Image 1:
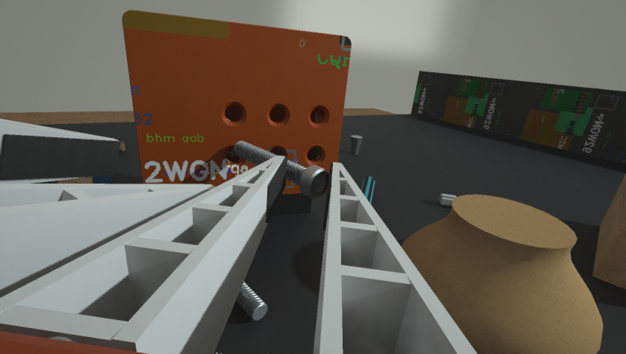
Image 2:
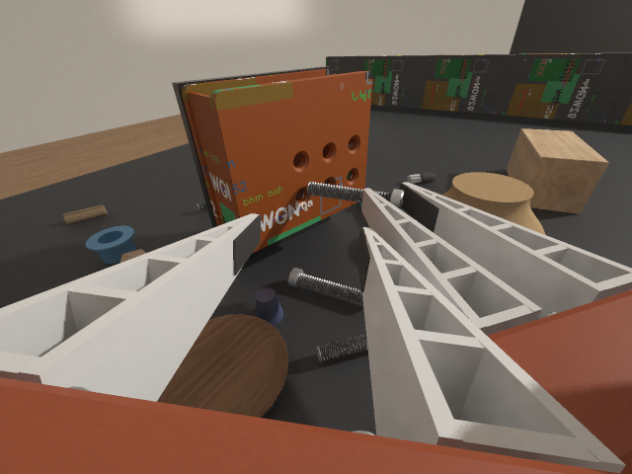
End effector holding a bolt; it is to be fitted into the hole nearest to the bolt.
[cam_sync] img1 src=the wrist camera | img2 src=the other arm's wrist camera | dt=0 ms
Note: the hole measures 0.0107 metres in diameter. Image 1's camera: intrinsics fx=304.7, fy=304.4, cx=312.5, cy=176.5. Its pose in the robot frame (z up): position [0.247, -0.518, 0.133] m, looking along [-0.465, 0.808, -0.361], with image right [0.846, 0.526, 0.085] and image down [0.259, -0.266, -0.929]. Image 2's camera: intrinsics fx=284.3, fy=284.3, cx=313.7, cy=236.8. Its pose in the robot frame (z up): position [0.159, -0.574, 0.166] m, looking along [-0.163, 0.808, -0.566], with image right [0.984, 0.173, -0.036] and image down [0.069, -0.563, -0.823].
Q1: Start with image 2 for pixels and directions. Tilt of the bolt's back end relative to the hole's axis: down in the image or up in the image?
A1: Up
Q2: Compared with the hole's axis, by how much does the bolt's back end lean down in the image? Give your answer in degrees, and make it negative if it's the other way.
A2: -16
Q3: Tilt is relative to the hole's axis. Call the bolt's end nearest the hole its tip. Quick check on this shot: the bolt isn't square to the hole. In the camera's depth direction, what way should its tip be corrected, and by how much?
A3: Away from the camera, 23°
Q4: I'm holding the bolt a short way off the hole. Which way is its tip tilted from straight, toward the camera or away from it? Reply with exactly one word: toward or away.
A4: toward
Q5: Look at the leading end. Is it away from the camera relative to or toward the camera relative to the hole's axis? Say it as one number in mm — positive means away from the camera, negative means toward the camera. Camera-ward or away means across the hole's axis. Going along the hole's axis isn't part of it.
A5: -1.7
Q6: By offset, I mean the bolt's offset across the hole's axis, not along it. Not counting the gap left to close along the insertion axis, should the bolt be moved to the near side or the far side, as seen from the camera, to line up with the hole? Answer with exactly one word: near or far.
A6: far
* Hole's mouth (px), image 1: (234, 157)
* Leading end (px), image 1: (240, 148)
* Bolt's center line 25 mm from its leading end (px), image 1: (266, 160)
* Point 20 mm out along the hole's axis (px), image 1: (237, 168)
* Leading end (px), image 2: (309, 188)
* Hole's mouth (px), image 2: (303, 196)
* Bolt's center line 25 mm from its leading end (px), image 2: (342, 193)
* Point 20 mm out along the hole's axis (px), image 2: (321, 205)
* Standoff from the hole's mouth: 3.5 mm
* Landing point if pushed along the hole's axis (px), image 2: (306, 186)
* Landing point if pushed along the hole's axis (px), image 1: (239, 146)
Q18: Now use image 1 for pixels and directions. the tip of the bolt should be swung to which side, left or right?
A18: right
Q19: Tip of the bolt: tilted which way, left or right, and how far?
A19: 26° to the left
